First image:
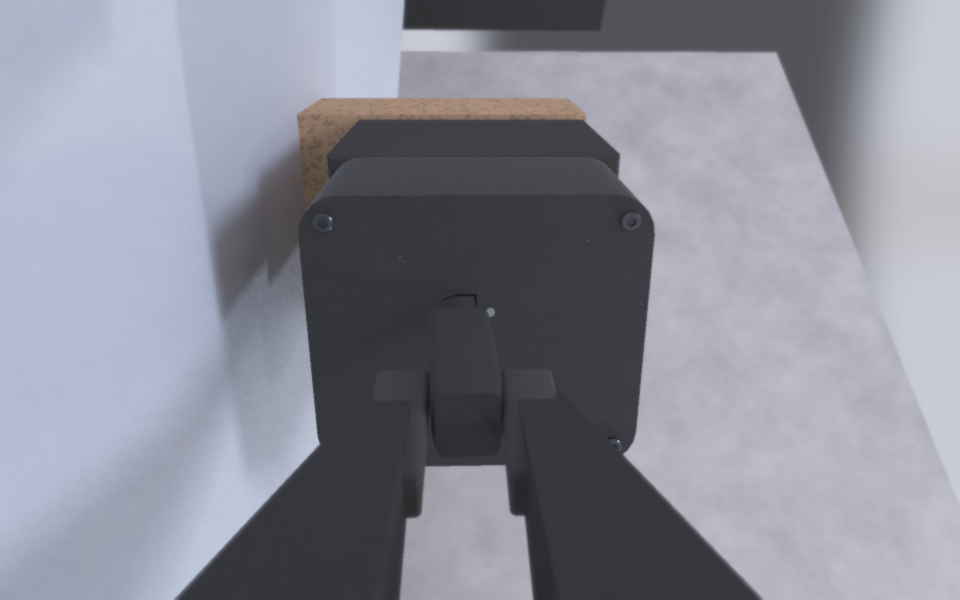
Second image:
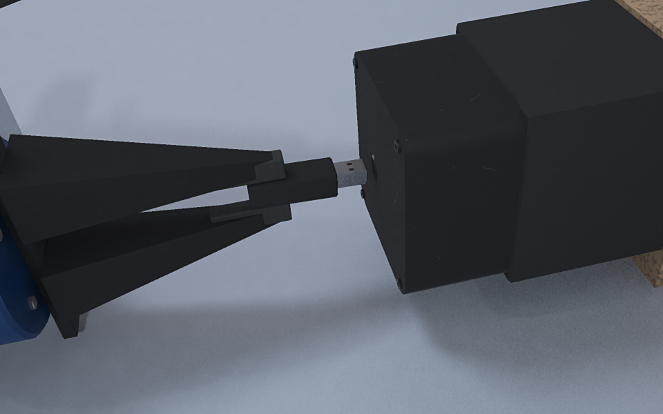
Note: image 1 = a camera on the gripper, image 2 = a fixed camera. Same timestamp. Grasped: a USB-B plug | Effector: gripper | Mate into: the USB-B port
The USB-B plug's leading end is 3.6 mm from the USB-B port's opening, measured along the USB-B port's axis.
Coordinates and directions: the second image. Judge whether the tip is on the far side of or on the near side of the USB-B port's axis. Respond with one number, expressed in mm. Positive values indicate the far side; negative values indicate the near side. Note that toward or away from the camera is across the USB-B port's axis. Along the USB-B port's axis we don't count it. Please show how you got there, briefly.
The second image: tip at [364, 172], USB-B port at [374, 170]
The first image: tip at [456, 313], USB-B port at [459, 312]
Let g be the gap along the axis, d the offset away from the second image's camera, and s the offset downward in the second image
s ≈ -0.3 mm
In the second image it looks 3.8 mm out along the axis: 0.98 g + 0.19 d = 3.8
In the first image it looks 0.3 mm out along the axis: 0.39 g - 0.71 d + 0.59 s = 0.3
Solving: g = 3.6 mm, d = 1.3 mm
Answer: 1.3

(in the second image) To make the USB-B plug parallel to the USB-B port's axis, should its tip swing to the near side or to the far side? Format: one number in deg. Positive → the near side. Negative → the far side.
1

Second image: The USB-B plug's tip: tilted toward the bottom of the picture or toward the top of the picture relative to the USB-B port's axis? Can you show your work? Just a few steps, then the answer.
Tip at [364, 172]
30 mm back along its center line: [288, 183]
If it were straight, that would be at [288, 187]
The difference has a component of 3.5 px toward the top of the picture
At about 2.62 px/mm, that's 3.5 / 2.62 = 1.3 mm
Its rear end leans asin(1.3 / 30) = 2° that way, so its tip points toward the bottom of the picture
Answer: down

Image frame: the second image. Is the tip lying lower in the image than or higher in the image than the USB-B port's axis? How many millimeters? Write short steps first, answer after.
Tip at [364, 172], USB-B port at [374, 170]
Gap along the axis ≈ 3.6 mm
Pushed straight in, it lands at [373, 170]
Its miss has a component of 0.7 px toward the top of the picture
Scale that way ≈ 2.59 px/mm
Offset = 0.7 / 2.59 = 0.3 mm
Answer: 0.3 mm higher
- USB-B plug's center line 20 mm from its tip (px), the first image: [460, 354]
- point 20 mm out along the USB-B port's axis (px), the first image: [459, 353]
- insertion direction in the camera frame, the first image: [-0.03, -0.37, 0.93]
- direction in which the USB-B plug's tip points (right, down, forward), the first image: [-0.08, -0.35, 0.93]
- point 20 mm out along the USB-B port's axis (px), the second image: [324, 180]
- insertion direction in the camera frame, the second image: [0.97, -0.20, 0.12]
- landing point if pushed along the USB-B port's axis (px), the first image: [456, 307]
